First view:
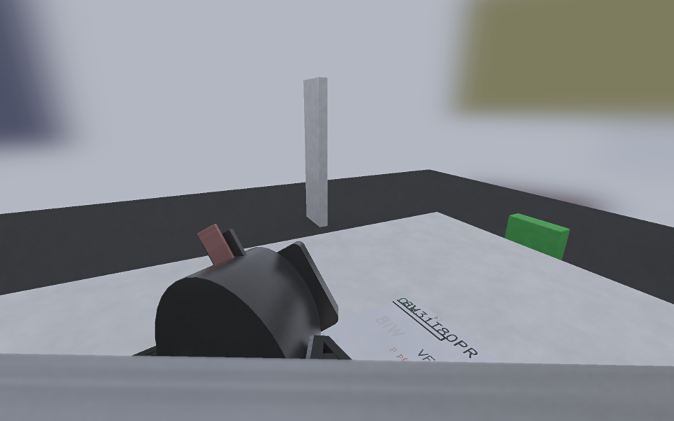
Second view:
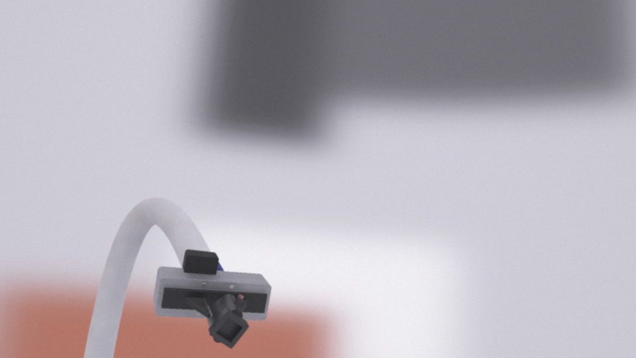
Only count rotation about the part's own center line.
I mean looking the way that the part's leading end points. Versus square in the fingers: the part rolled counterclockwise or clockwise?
counterclockwise
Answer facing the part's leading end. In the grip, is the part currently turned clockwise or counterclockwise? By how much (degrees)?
30° clockwise
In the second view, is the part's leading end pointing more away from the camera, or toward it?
toward
